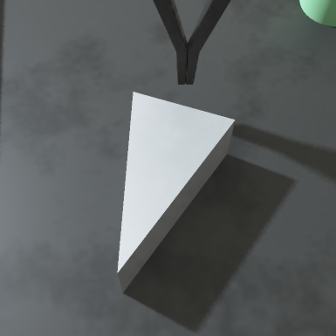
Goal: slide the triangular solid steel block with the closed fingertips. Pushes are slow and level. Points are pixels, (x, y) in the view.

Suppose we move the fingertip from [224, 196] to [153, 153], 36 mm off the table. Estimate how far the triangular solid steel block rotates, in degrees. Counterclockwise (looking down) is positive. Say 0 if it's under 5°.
0
